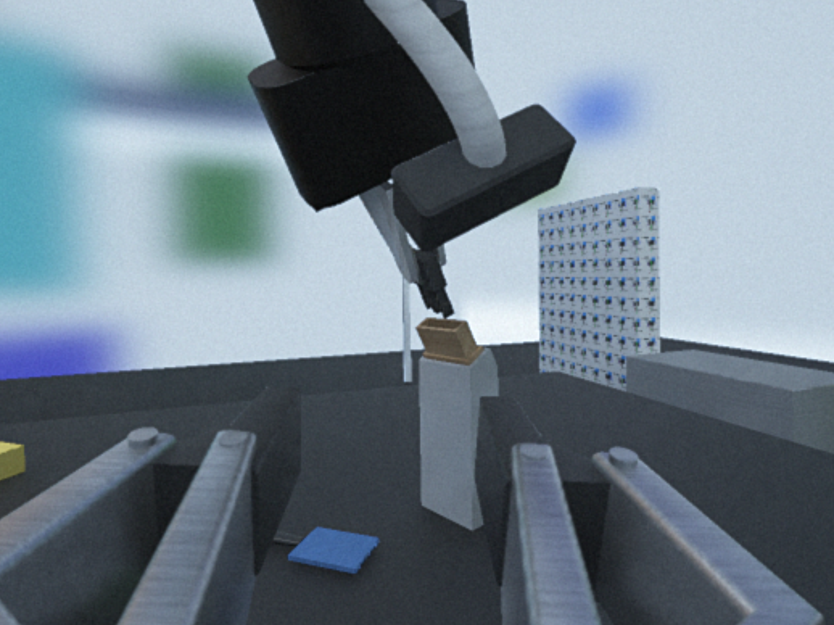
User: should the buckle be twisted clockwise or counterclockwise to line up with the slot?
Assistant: counterclockwise

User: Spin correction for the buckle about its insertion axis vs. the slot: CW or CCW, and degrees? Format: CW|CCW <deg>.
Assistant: CCW 21

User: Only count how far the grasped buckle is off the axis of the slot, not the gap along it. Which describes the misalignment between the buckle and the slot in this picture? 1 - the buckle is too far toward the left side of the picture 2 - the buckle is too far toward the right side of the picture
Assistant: 2

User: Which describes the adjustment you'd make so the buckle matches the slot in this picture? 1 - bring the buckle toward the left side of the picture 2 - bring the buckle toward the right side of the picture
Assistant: 1

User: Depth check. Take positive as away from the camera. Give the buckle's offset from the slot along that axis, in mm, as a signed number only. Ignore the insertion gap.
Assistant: +4.9

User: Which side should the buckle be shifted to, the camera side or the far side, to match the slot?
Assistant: The camera side, 4.9 mm.

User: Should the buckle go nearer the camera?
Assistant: Yes
